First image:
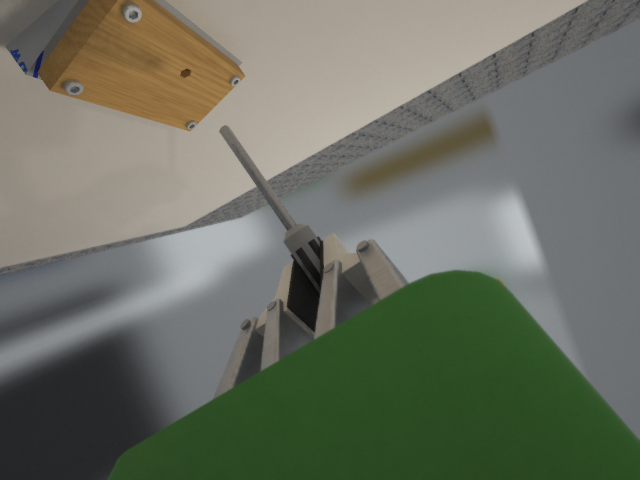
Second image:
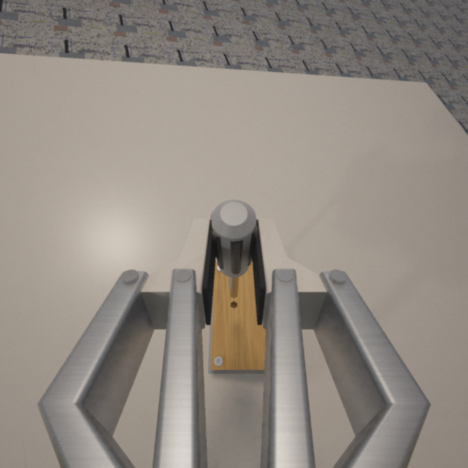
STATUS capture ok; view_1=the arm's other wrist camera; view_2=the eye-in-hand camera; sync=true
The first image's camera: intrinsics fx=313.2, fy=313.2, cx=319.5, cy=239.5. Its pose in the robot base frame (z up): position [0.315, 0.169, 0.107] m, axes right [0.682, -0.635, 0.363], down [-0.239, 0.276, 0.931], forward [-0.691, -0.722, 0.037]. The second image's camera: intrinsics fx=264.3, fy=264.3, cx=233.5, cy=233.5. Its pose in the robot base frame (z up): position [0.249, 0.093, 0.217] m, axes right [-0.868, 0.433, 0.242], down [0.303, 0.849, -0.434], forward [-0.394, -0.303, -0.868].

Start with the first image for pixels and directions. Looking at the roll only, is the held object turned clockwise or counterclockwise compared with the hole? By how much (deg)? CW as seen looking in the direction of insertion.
Unclear from this view: probably between 14° clockwise and 16° counterclockwise. I'd look again from closer, or from another side.
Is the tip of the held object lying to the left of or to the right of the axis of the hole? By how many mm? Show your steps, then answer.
Leading end at [223, 128], hole at [185, 73]
Gap along the axis ≈ 33.2 mm
Pushed straight in, it lands at [185, 73]
Its miss has a component of 0.1 px left
Scale that way ≈ 2.05 px/mm
Offset = 0.1 / 2.05 = 0.0 mm
=> 0.0 mm
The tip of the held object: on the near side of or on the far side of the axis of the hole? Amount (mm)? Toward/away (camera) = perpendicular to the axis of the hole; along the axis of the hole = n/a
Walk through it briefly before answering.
Leading end at [223, 128], hole at [185, 73]
Gap along the axis ≈ 33.2 mm
Pushed straight in, it lands at [185, 73]
Its miss has a component of 0.2 px to the near side
Scale that way ≈ 1.47 px/mm
Offset = 0.2 / 1.47 = 0.1 mm
=> 0.1 mm to the near side
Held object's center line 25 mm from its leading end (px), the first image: [252, 170]
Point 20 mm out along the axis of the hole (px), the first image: [208, 106]
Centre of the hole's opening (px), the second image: [234, 304]
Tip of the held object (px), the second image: [233, 294]
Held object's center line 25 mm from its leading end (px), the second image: [233, 284]
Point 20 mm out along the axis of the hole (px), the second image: [233, 298]
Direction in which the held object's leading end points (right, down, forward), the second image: [0.00, 0.45, 0.89]
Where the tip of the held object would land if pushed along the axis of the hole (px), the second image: [234, 304]
